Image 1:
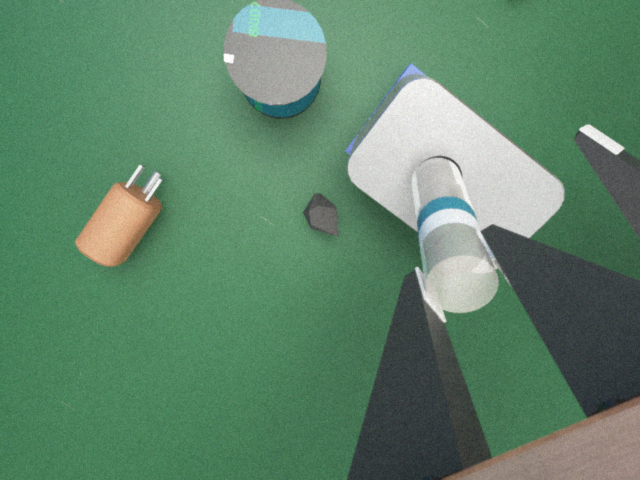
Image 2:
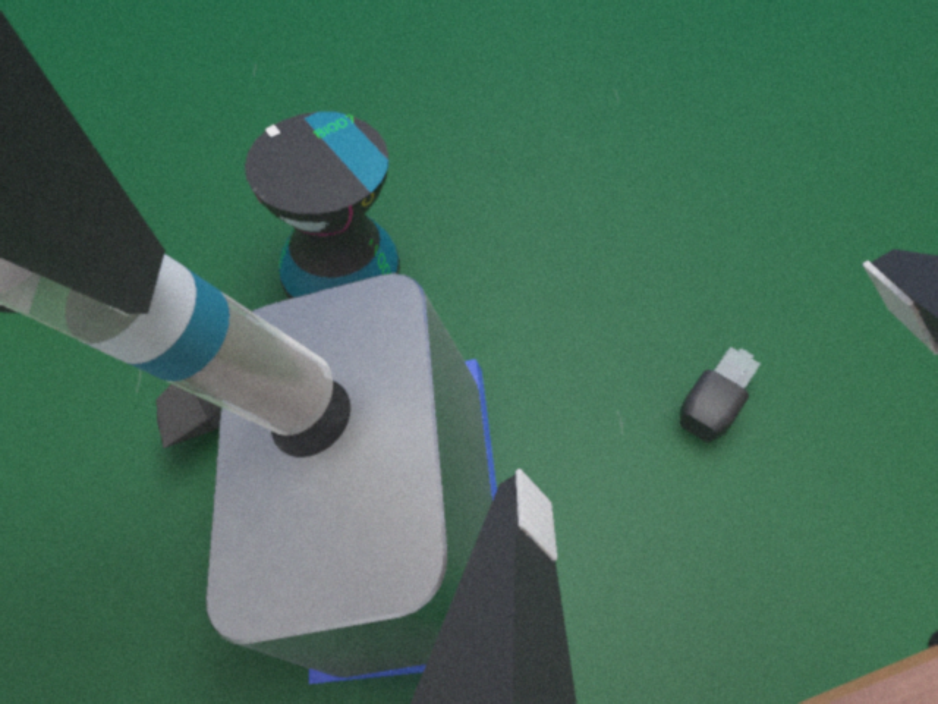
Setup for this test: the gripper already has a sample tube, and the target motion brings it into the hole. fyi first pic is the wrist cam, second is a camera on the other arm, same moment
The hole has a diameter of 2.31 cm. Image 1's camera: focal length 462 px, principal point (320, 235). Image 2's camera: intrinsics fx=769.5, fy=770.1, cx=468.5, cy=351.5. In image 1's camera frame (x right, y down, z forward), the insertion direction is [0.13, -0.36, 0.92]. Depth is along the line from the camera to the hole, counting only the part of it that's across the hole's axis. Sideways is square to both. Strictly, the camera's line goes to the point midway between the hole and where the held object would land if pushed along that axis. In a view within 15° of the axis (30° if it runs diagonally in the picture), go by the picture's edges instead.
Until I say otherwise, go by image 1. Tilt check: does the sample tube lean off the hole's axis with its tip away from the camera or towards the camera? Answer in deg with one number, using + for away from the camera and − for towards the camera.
-9

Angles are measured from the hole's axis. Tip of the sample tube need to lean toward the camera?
No
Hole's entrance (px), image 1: (438, 179)
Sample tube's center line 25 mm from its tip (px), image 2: (235, 359)
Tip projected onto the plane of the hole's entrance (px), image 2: (311, 407)
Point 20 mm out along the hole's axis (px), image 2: (273, 382)
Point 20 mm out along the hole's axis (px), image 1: (442, 190)

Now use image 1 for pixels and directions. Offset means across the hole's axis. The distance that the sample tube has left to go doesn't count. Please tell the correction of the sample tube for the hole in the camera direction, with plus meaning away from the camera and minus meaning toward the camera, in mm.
+2.5 mm

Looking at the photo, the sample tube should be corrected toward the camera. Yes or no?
No
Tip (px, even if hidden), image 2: (297, 394)
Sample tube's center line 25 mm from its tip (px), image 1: (441, 203)
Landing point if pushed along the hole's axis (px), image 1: (434, 175)
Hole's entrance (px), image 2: (310, 416)

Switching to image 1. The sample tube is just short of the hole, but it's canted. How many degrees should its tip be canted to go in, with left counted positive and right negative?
+4°

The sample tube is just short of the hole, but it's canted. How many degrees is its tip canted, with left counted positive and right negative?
-4°
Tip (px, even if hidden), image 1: (435, 179)
